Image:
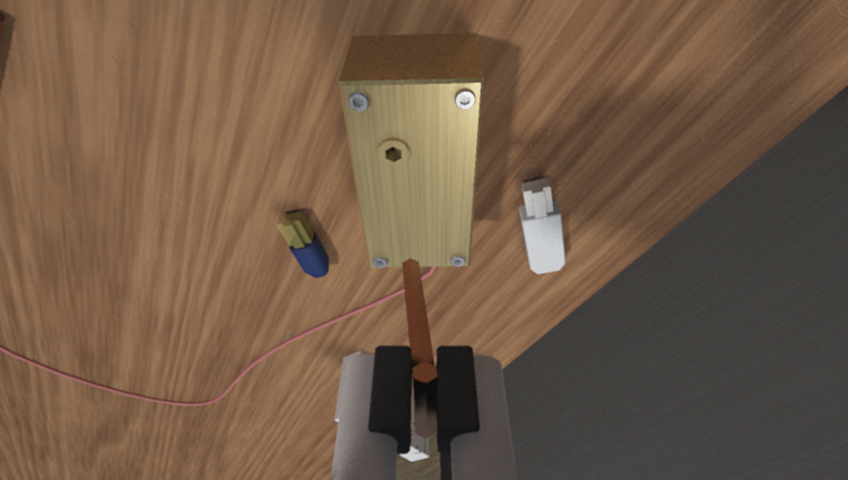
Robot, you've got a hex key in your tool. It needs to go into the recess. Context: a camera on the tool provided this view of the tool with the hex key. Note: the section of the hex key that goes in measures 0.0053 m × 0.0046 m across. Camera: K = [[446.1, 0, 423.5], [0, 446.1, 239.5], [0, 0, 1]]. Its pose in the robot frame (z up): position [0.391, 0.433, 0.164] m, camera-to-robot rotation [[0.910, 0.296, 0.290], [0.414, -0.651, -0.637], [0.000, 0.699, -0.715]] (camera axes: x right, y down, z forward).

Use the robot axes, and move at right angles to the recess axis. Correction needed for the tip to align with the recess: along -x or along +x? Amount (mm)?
-x, 8.9 mm
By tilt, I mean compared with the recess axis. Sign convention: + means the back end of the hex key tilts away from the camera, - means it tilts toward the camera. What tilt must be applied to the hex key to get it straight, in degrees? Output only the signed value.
+14
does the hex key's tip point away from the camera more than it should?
yes
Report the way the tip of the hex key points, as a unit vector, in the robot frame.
[0.01, -0.25, -0.97]
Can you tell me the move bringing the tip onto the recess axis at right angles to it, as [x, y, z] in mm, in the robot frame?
[-8.9, 4.3, 0.0]
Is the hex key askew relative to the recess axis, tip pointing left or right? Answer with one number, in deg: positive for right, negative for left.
-4
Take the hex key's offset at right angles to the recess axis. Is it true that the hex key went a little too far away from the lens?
Yes
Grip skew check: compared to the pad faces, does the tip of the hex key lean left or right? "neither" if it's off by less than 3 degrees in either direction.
left
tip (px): (410, 265)
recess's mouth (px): (393, 154)
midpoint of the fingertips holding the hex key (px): (424, 360)
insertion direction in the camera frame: [0.00, -0.70, 0.71]
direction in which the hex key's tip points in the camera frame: [-0.10, -0.51, 0.85]
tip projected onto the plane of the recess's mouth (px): (413, 173)
